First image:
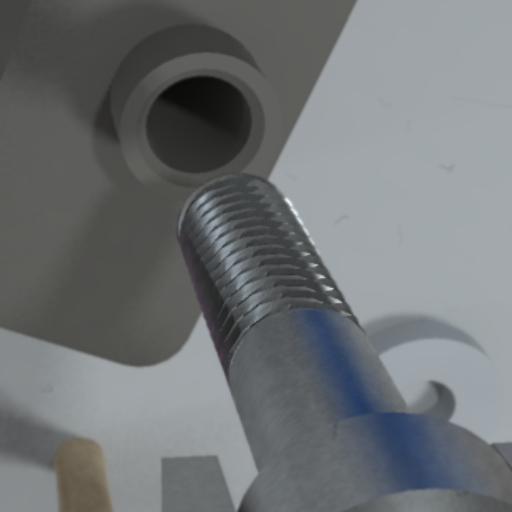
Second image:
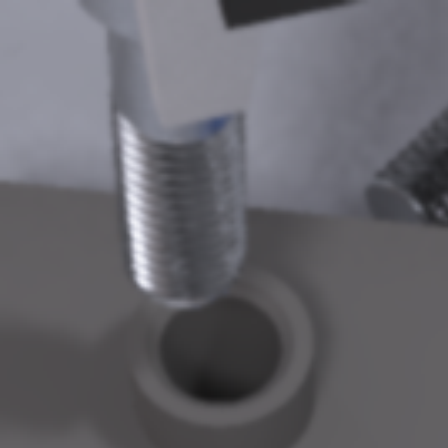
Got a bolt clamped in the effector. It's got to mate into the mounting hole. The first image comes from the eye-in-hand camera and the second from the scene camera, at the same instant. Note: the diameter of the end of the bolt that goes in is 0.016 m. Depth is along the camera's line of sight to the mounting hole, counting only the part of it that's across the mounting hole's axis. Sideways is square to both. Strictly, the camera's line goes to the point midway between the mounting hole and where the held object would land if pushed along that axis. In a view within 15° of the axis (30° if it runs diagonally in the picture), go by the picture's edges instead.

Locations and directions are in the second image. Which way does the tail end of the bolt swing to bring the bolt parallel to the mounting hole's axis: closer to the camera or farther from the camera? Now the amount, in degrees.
0.8 degrees closer
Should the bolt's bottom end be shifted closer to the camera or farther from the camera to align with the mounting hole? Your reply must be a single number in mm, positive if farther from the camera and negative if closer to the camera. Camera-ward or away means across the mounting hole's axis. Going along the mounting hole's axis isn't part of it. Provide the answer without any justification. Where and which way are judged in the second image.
1.0
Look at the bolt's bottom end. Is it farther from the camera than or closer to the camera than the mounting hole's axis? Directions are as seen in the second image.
closer
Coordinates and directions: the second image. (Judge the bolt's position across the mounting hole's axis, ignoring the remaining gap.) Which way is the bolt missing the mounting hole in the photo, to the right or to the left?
It's missing it to the left.
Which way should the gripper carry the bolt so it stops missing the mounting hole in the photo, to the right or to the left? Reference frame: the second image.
It should carry it to the right.
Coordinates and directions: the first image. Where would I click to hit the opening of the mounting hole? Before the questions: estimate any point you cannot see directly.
(200, 129)
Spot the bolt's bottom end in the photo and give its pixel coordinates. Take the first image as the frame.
(233, 223)
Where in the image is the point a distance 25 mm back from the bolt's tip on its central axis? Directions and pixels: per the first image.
(276, 316)
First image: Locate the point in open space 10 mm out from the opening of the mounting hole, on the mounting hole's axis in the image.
(212, 156)
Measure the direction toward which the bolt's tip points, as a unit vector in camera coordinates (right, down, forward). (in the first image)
[-0.01, -0.35, 0.94]
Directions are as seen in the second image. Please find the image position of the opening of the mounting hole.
(220, 342)
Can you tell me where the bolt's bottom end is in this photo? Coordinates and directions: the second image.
(183, 256)
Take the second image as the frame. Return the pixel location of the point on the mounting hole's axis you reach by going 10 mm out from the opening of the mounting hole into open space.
(216, 304)
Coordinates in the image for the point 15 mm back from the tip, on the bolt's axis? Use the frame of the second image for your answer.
(181, 189)
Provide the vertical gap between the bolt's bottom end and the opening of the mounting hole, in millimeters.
24.2
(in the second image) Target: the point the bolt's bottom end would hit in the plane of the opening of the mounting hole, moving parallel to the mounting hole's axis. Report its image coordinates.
(194, 351)
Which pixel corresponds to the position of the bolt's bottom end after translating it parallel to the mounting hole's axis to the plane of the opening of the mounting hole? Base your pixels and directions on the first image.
(202, 151)
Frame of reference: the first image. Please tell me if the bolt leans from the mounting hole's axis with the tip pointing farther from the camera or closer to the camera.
farther
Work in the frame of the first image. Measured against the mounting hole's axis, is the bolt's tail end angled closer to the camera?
yes
